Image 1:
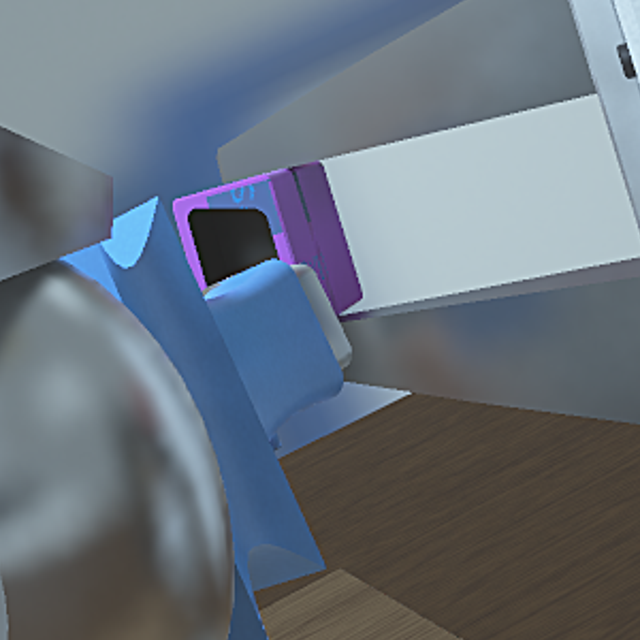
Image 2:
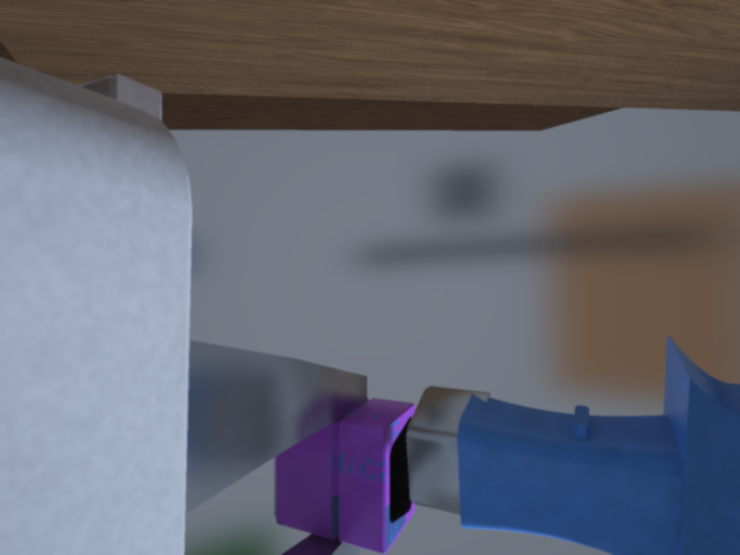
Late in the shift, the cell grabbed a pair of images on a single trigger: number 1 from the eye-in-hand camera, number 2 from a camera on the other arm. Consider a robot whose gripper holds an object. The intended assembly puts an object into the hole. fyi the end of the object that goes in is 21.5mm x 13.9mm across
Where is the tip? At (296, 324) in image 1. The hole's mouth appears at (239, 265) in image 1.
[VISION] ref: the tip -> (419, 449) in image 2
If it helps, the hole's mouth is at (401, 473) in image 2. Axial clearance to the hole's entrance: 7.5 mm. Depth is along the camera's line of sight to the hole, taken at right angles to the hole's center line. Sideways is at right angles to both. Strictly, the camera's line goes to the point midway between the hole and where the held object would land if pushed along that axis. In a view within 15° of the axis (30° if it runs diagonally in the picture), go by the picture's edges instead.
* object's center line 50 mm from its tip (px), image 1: (142, 421)
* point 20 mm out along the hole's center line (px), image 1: (187, 288)
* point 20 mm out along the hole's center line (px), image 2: (494, 491)
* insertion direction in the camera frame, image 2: [-0.91, -0.01, 0.42]
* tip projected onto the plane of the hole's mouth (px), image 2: (384, 442)
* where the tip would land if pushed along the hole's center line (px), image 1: (313, 314)

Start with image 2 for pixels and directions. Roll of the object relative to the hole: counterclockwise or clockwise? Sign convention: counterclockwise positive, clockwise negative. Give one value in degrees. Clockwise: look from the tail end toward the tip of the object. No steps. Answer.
10

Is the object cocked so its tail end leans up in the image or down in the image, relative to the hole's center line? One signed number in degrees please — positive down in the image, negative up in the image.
0

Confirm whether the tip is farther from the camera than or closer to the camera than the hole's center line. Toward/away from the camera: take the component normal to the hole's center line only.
closer

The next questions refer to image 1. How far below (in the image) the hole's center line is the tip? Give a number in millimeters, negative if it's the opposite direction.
12

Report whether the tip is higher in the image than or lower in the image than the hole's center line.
lower

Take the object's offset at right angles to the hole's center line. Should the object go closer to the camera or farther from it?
Farther
